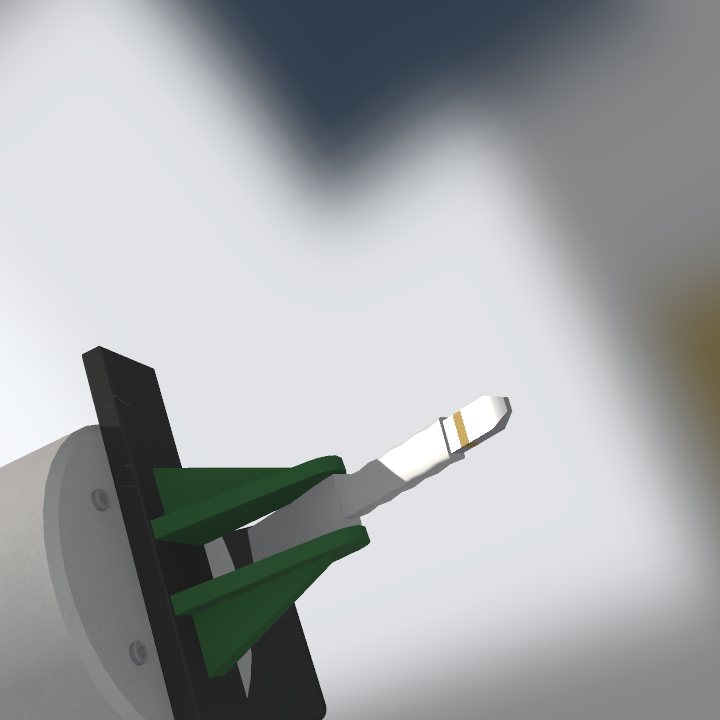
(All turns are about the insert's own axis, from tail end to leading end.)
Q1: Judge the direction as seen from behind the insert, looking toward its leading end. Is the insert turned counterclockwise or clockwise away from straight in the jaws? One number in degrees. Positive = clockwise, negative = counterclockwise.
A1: -6
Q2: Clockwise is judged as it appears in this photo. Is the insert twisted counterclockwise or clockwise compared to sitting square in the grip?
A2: clockwise
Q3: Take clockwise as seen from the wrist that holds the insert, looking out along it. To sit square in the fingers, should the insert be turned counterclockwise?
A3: no
